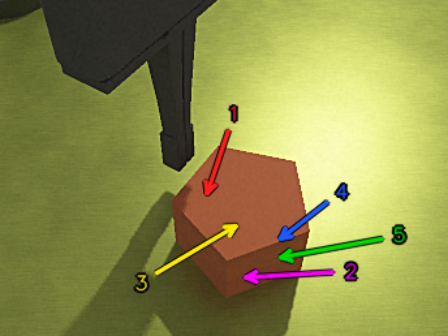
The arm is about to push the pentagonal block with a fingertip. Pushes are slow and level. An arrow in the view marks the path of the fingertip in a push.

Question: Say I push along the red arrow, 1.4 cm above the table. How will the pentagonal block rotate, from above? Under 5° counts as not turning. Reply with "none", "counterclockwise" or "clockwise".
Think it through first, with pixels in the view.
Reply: The push goes from (228, 131) to (207, 193).
In the view, it goes mostly down.
The center of mass is at (243, 217). Projected to the push's height, it's at (242, 223).
The push's line passes left of the center of mass.
Pushing down, left of the center of mass, turns it counterclockwise.
Answer: counterclockwise
